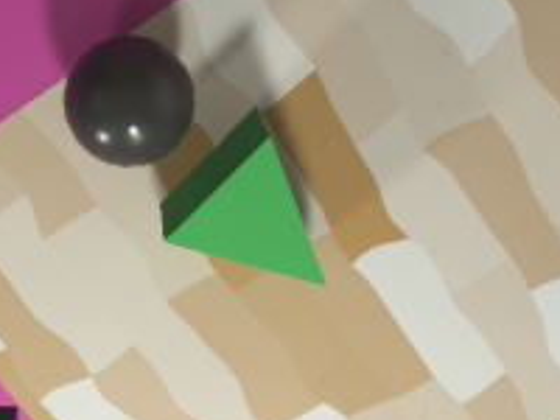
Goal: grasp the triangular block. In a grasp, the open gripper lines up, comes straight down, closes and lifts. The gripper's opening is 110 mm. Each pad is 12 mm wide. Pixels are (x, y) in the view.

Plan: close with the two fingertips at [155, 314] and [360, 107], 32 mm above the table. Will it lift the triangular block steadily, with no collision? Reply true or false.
true
